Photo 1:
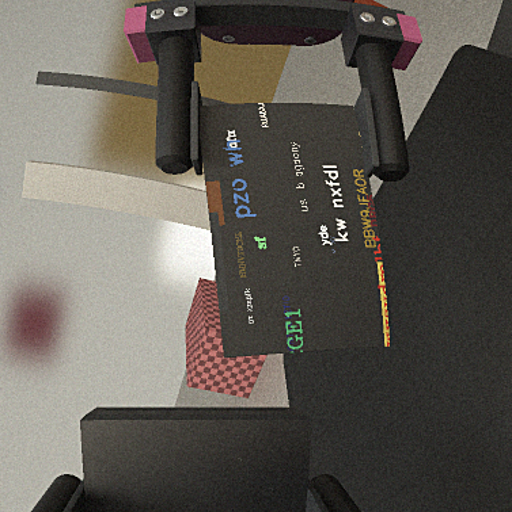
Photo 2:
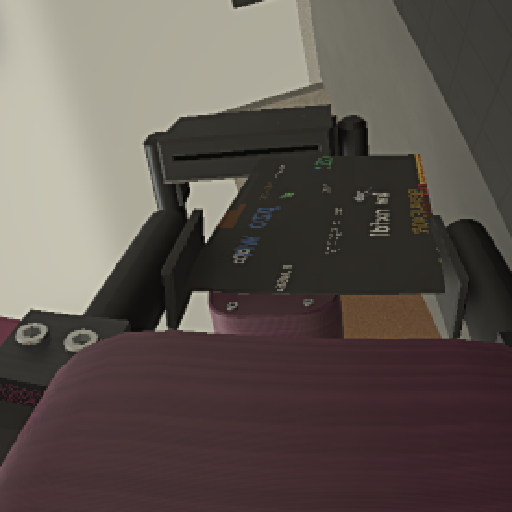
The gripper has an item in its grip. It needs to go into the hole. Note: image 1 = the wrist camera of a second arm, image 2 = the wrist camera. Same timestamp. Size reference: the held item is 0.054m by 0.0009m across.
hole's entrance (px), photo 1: (197,409)
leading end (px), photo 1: (310,351)
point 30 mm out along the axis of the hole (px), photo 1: (197,309)
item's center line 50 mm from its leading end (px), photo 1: (293,196)
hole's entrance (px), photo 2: (245,153)
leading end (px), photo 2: (339,157)
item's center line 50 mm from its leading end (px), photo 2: (325,218)
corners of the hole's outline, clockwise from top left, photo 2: (175,156), (317,145), (317,150), (175,161)
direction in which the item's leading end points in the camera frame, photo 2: [0.10, -0.29, 0.95]
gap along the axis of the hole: 18.1 mm
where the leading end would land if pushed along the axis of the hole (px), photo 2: (338,141)
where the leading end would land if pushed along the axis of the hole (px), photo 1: (308,409)

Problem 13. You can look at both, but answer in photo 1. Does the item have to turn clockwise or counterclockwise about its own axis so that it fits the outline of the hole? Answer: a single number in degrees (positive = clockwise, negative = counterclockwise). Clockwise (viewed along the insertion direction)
-2

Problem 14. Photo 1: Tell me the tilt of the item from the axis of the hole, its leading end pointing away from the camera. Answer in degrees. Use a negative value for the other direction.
1

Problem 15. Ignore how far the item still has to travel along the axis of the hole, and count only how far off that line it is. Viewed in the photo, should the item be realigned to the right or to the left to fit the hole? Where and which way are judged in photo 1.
Left

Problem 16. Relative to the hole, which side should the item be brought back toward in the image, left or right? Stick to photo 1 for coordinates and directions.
Left

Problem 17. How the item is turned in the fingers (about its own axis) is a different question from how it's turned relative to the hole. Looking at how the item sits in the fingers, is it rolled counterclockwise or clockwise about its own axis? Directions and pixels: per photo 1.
counterclockwise

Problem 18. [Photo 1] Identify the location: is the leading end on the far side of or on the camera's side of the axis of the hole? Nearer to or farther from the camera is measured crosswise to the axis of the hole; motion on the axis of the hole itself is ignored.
far side

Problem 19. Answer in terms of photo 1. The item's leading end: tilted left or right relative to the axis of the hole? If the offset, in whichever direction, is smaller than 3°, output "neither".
right

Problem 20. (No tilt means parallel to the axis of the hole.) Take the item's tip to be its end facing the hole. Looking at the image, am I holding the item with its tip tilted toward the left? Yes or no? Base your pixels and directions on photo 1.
No
